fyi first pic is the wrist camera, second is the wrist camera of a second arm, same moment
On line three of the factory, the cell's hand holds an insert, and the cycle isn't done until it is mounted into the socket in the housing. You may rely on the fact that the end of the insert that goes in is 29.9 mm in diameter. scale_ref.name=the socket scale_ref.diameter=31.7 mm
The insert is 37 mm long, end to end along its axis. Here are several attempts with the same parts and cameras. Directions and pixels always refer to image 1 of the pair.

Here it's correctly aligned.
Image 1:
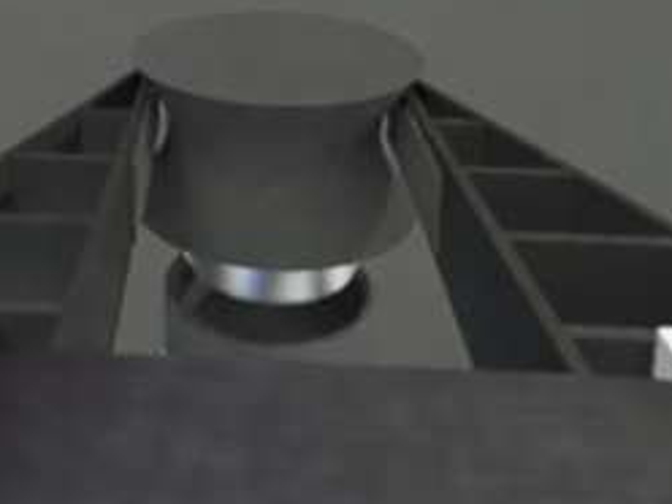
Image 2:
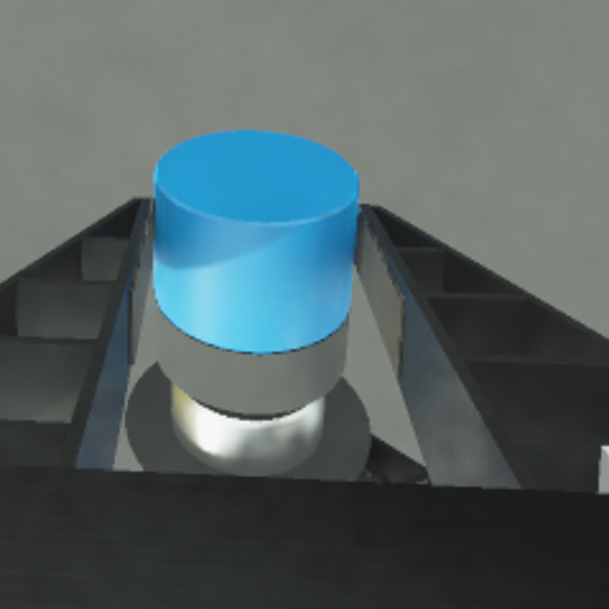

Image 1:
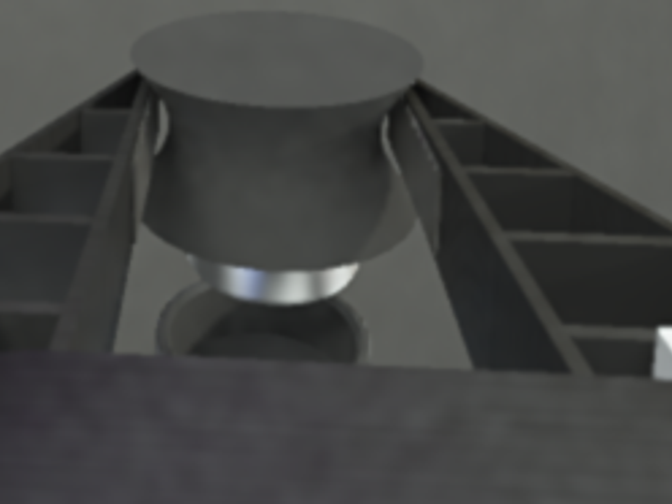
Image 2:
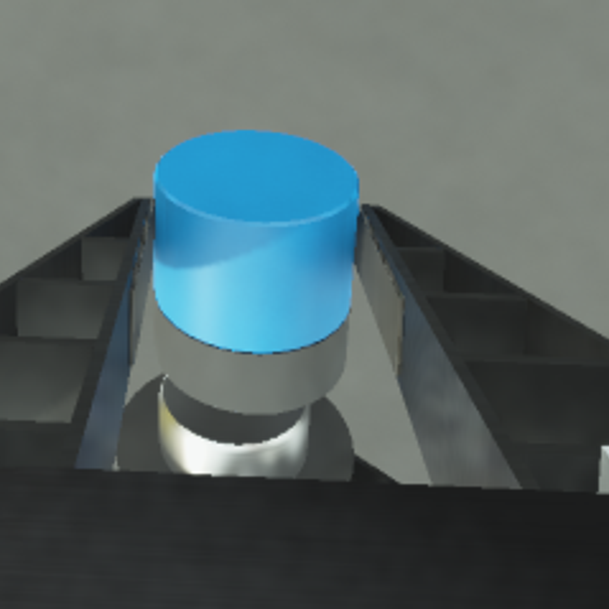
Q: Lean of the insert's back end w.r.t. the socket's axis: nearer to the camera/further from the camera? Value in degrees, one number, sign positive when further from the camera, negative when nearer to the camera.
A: 0
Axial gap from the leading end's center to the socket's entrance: 12.0 mm

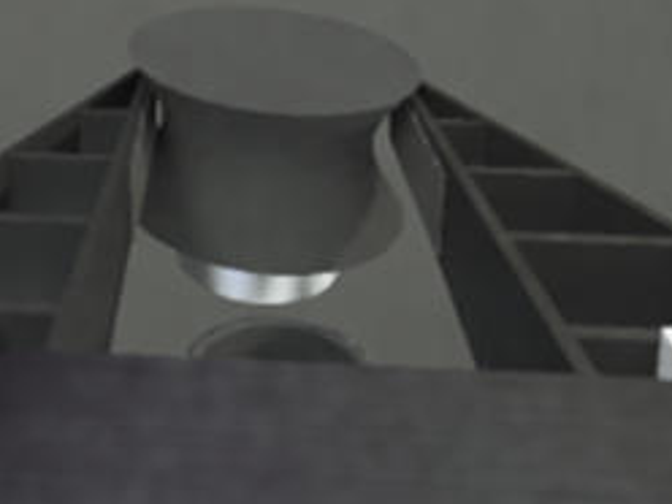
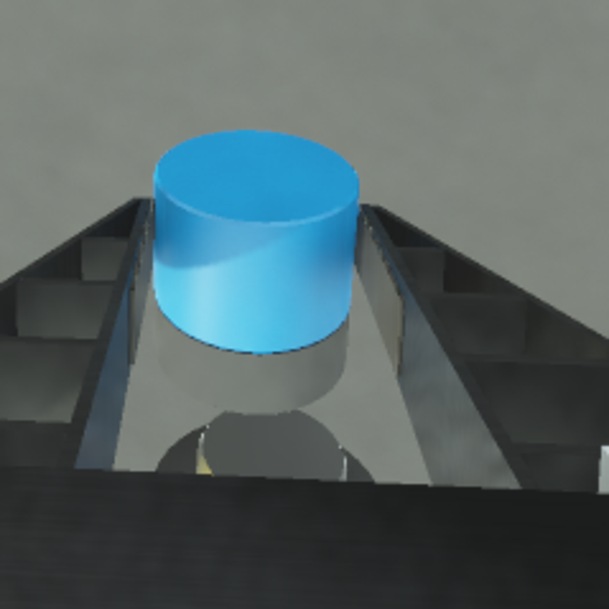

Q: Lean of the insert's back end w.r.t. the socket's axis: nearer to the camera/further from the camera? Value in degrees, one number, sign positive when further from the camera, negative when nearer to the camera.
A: -2
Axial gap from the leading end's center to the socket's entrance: 24.7 mm

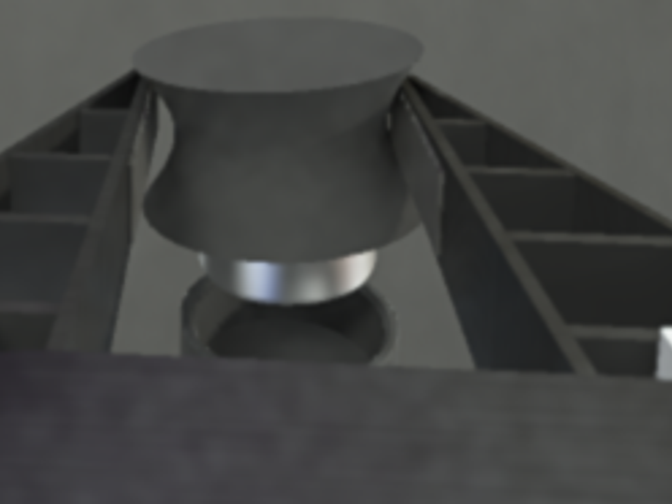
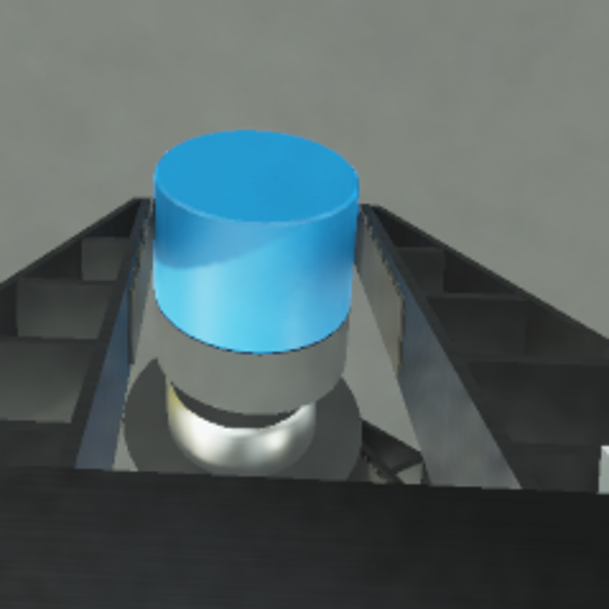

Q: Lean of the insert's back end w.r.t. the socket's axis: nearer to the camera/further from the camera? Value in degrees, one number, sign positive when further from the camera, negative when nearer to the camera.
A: 3
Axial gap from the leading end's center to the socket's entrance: 7.9 mm
